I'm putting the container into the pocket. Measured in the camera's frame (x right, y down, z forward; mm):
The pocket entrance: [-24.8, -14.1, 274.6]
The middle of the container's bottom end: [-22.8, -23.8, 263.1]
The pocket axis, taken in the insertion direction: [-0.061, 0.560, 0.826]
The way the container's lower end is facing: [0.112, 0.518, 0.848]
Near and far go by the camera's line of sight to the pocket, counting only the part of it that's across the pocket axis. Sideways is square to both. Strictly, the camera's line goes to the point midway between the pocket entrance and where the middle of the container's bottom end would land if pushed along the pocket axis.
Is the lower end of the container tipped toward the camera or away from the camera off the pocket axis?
away
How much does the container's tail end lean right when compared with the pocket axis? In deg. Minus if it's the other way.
-10.1
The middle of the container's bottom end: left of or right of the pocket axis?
right
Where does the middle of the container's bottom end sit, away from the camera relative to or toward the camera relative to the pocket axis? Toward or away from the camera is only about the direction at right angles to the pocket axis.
away
